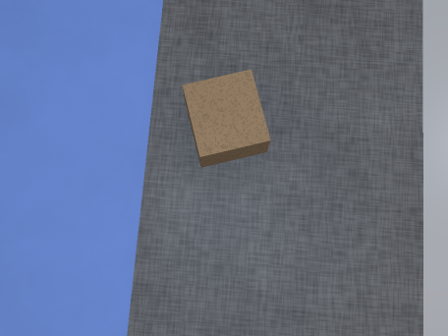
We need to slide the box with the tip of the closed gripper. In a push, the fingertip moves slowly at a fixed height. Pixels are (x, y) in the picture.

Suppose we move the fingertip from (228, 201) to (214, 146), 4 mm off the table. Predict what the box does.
It slides, and turns clockwise by about 20° (seen from above).
